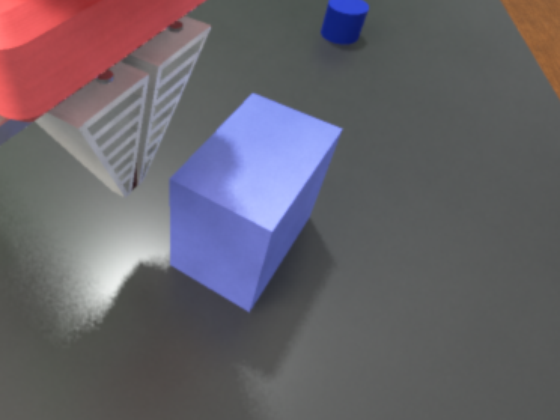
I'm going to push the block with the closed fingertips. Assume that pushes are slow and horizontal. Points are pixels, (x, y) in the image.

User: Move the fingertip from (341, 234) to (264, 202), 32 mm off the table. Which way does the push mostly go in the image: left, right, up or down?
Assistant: left

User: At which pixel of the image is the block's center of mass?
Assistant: (251, 200)

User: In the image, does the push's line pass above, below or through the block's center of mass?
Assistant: Through it

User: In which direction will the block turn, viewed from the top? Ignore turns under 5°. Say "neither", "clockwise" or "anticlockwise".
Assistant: neither
